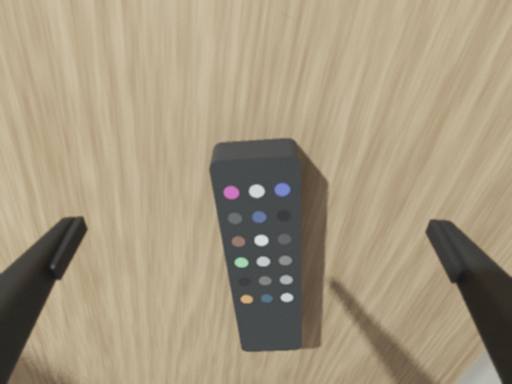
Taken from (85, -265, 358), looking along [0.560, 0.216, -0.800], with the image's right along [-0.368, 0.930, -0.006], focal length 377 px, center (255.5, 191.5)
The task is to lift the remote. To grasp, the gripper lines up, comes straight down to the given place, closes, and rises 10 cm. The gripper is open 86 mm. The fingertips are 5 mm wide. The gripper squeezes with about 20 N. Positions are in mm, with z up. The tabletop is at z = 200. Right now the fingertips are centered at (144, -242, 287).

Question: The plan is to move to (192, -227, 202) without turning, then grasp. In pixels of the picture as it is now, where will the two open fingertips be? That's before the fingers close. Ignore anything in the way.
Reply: (166, 185) and (334, 186)

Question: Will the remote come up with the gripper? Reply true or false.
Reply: true

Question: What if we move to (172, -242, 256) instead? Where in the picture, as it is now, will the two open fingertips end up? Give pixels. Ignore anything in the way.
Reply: (108, 219) and (348, 221)
